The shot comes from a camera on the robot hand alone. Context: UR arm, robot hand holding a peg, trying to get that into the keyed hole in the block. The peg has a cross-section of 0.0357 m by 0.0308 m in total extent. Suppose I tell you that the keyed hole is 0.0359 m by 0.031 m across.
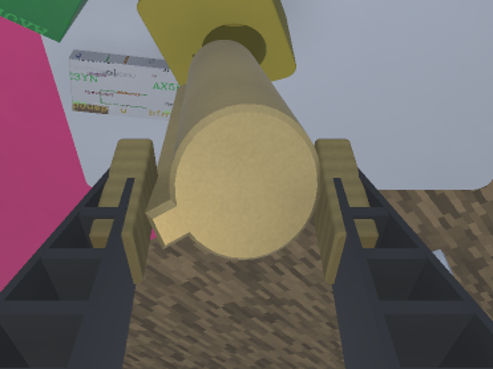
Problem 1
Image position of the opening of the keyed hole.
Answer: (234, 50)
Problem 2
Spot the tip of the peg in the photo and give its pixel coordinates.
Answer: (223, 73)
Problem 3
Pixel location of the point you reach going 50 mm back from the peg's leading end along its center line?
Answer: (231, 111)
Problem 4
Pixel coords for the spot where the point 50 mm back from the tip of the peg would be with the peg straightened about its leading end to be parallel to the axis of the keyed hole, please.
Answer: (218, 181)
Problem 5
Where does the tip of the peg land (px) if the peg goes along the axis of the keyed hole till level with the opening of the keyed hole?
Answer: (224, 52)
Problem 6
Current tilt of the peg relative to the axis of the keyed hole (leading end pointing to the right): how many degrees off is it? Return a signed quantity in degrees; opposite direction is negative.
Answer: -4
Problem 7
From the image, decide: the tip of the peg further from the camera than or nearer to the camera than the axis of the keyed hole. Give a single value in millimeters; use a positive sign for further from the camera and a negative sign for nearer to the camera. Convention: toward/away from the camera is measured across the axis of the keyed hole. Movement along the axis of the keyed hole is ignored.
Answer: 2
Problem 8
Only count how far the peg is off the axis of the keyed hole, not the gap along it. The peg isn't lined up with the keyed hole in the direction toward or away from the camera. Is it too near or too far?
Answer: Too far
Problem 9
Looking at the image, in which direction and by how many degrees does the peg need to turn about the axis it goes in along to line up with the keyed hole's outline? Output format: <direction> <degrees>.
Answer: clockwise 5
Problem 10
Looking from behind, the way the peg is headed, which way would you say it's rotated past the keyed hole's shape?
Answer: Counterclockwise.
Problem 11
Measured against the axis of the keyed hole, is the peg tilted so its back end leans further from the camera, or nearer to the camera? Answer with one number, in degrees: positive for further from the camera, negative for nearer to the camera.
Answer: -30
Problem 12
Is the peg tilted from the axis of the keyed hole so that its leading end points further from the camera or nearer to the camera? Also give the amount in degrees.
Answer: further, 30 degrees
